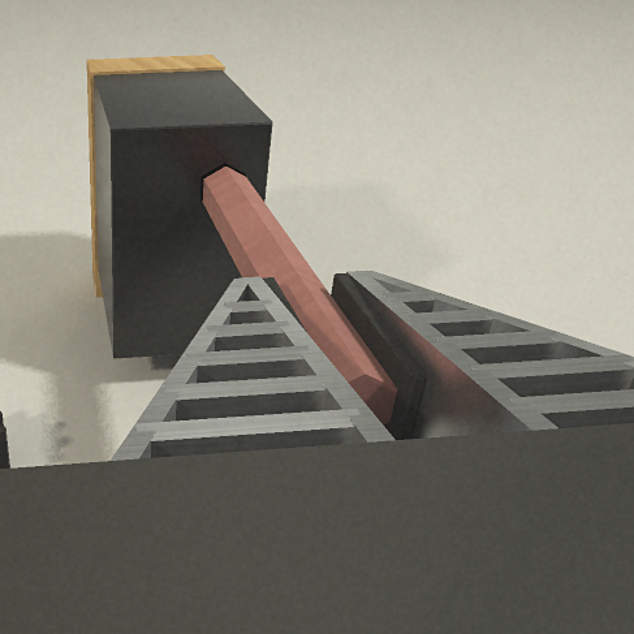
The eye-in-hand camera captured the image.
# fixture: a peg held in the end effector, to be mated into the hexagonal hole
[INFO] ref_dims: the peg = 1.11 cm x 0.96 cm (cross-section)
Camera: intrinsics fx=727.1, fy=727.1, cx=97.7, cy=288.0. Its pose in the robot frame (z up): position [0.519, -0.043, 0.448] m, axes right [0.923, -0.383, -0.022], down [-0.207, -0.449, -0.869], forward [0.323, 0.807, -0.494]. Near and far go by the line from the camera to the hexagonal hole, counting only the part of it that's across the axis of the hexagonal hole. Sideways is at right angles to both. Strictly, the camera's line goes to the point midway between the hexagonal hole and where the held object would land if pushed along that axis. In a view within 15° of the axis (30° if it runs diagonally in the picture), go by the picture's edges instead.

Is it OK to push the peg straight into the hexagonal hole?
Yes. It's lined up and straight, so slide it straight in.
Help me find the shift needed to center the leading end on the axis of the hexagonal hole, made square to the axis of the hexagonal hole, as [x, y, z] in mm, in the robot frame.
[0.0, 0.0, 0.0]
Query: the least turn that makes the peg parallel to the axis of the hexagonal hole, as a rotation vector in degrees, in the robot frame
[0, 0, 0]
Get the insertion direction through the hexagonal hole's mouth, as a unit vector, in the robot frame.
[0.31, 0.95, 0.00]
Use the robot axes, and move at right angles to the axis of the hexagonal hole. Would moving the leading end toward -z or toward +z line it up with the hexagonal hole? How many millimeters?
0.0 mm
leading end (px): [224, 189]
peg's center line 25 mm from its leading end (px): [253, 237]
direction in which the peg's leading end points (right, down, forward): [-0.08, -0.49, 0.87]
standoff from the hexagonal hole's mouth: 1.2 mm
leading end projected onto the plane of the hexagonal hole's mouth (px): [223, 187]
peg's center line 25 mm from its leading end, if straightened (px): [253, 237]
